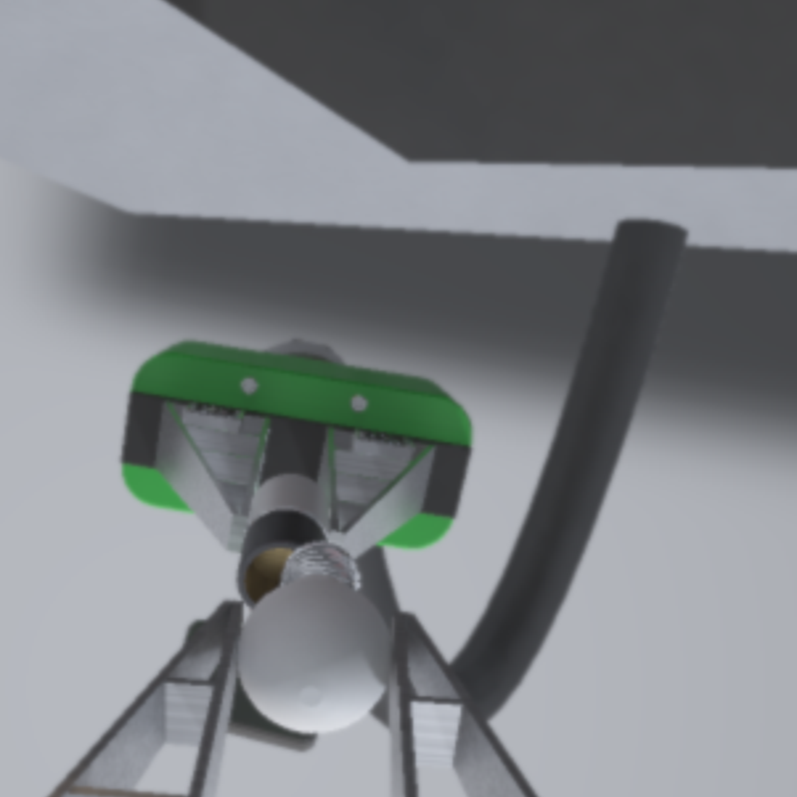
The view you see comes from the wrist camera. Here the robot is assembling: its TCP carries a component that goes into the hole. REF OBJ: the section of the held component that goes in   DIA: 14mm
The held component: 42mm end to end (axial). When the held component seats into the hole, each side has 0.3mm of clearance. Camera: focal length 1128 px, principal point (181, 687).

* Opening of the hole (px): (281, 582)
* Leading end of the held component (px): (320, 574)
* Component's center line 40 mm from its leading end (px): (311, 690)
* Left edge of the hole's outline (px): (244, 578)
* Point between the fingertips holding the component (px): (316, 627)
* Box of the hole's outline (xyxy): [244, 548, 318, 614]
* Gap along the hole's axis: 11 mm
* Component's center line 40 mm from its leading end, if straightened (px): (312, 691)
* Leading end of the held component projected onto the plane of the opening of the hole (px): (322, 547)
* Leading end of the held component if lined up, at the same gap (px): (277, 609)
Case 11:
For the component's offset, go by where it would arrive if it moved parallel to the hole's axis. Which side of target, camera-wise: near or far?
Near.
